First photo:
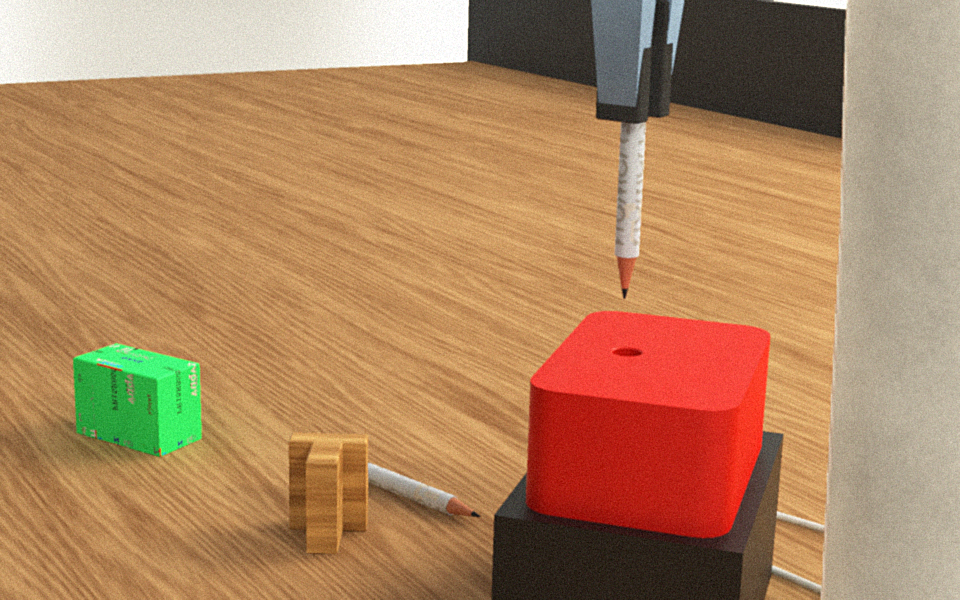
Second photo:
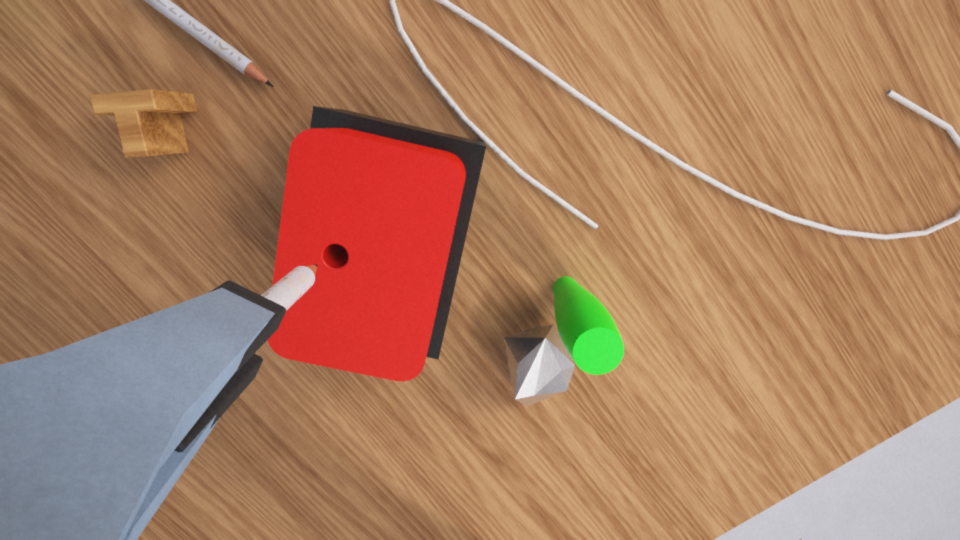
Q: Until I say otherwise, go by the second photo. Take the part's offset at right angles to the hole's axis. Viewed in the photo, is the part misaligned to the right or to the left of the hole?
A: Left
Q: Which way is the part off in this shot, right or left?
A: It's off to the left.
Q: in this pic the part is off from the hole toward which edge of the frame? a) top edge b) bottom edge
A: a
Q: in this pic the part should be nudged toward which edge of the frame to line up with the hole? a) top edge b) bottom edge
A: b
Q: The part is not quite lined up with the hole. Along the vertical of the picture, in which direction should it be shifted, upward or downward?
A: Downward
